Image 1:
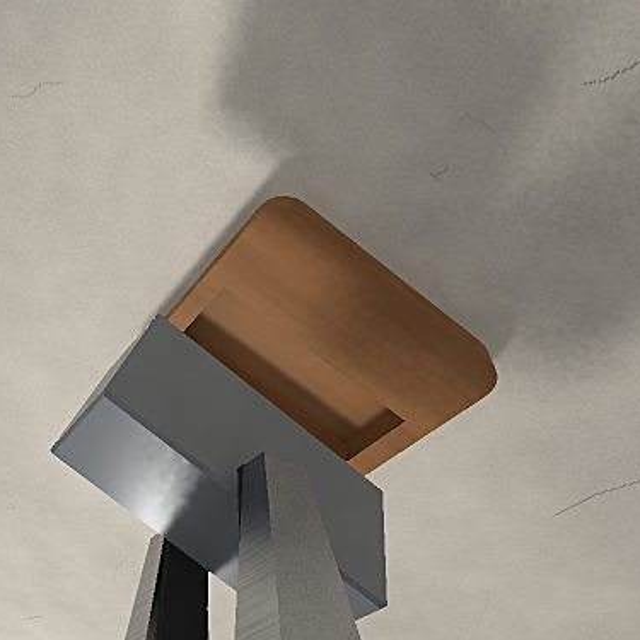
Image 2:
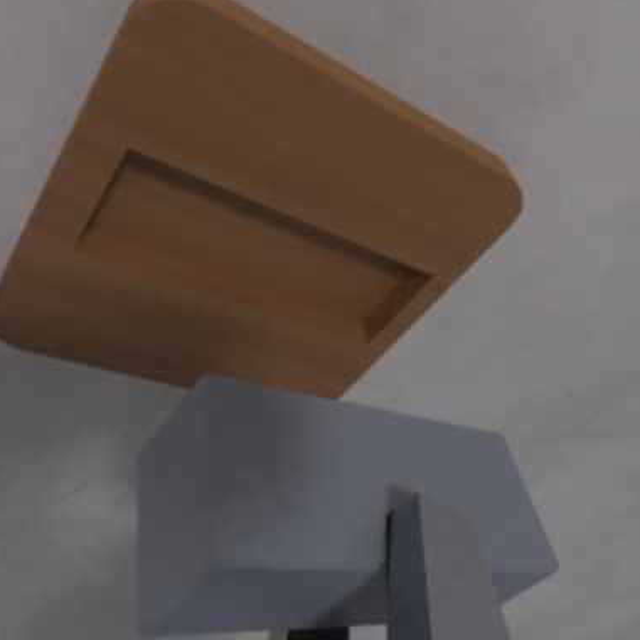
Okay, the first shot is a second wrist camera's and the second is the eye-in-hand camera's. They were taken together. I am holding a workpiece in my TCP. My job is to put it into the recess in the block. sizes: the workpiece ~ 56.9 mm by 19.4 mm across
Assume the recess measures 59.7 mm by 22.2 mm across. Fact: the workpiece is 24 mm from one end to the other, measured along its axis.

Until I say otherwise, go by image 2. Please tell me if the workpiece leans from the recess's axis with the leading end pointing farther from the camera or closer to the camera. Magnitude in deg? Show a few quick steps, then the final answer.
If it were straight, the workpiece would be seen about 59° from end-on
It's seen about 62° from end-on
Its tail end leans 62 - 59 = 3° farther from the camera, so its leading end points closer to the camera
Answer: closer, 3 degrees
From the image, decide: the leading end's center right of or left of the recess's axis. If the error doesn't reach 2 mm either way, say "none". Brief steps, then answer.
Leading end at (340, 439), recess at (269, 264)
Gap along the axis ≈ 29.6 mm
Pushed straight in, it lands at (316, 302)
Its miss has a component of 41.1 px right
Scale that way ≈ 5.48 px/mm
Offset = 41.1 / 5.48 = 7.5 mm
Answer: right
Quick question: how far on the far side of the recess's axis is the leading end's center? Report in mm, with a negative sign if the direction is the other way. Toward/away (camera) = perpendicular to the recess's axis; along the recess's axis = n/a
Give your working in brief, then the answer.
Image 2: leading end at (340, 439), recess at (269, 264)
Image 1: leading end at (243, 426), recess at (289, 380)
Let g be the gap along the axis, d the offset away from image 2's camera, and s the offset to the right in image 2
s ≈ 7.5 mm
In image 2 it looks 28.6 mm out along the axis: 0.69 g + 0.73 d - 0.03 s = 28.6
In image 1 it looks 10.5 mm out along the axis: 0.65 g - 0.76 d + 0.04 s = 10.5
Solving: g = 29.4 mm, d = 11.7 mm
Answer: 11.7
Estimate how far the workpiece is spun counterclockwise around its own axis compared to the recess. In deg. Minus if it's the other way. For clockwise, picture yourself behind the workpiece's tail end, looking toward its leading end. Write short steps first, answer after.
Across its leading end, its midline runs from (173, 412) to (462, 458)
Matched to the recess, that would run from (172, 414) to (463, 457)
So it's rolled about 1° clockwise
Answer: -1
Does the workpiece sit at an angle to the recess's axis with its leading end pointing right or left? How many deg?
left, 3 degrees
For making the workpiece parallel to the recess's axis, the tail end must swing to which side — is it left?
yes
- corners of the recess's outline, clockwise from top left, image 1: (223, 286), (405, 421), (346, 461), (175, 340)
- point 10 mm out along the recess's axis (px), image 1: (286, 407)
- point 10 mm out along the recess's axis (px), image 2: (273, 305)
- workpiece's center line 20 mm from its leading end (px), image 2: (371, 570)
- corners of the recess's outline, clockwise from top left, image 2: (127, 147), (433, 276), (367, 344), (72, 250)
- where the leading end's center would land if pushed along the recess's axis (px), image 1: (261, 341)
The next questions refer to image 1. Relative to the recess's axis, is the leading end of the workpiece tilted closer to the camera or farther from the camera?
farther
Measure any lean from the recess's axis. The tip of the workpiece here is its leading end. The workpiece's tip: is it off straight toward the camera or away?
Away, by 2°.
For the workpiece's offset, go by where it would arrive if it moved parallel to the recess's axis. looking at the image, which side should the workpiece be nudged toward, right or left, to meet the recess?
right
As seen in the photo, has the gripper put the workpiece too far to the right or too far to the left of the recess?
It has put it too far to the left.
